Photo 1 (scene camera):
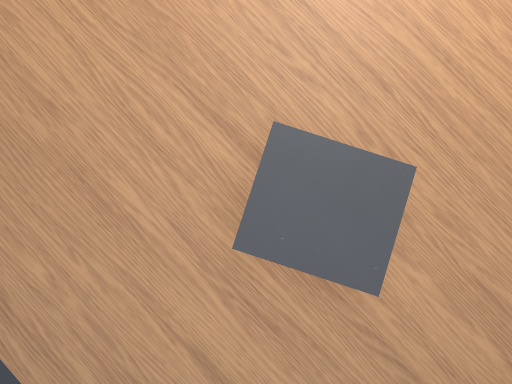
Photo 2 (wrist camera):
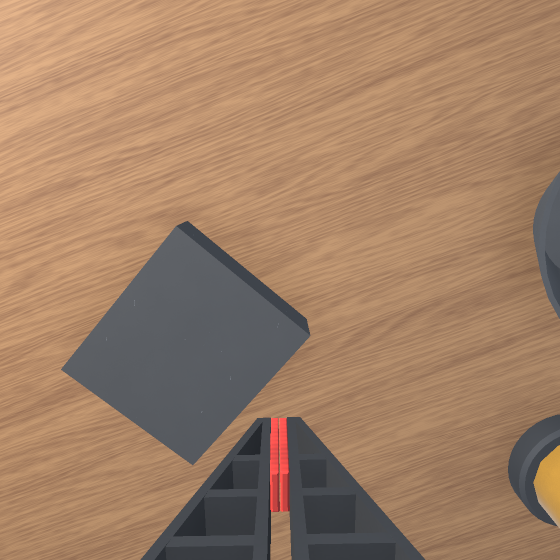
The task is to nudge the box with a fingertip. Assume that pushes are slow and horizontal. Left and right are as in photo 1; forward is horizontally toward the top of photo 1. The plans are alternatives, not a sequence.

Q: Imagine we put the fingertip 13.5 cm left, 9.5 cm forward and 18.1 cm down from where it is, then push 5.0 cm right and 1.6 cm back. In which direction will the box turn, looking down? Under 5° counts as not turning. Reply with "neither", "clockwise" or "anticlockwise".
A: clockwise

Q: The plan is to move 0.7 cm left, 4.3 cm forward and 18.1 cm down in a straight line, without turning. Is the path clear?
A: No

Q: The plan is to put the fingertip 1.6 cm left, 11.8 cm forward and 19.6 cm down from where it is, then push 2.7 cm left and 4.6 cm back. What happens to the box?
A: It slides along with almost no turn.

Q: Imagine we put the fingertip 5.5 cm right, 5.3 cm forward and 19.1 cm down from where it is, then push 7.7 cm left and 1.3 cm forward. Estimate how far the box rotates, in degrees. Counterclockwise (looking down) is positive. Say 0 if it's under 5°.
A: 19

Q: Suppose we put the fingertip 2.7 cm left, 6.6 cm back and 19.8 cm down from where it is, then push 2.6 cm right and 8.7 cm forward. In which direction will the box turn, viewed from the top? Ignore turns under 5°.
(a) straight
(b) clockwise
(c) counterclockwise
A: c

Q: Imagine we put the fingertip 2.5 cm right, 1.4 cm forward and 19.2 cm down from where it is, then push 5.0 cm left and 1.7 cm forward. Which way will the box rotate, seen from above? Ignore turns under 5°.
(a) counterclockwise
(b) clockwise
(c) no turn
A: c

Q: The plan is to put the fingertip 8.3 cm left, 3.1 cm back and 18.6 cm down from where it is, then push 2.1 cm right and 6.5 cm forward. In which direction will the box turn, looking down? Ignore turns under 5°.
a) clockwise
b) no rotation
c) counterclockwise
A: b

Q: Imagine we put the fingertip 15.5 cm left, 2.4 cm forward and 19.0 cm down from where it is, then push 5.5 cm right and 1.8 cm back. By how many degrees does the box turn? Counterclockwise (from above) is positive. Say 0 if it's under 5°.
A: 23

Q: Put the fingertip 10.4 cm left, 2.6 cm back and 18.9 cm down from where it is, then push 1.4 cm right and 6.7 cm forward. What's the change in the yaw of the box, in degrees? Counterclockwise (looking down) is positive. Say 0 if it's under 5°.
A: -28

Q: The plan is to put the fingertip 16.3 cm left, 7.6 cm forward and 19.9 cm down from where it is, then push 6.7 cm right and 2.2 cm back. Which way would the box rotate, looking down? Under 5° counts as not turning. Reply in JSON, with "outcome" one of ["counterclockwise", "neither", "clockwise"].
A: {"outcome": "neither"}

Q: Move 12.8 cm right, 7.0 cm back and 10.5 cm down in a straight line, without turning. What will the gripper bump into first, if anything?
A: Nothing

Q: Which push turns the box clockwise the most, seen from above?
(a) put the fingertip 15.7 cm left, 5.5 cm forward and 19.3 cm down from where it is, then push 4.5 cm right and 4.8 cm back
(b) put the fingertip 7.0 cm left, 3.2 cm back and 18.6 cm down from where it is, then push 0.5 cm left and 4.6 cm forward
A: (b)
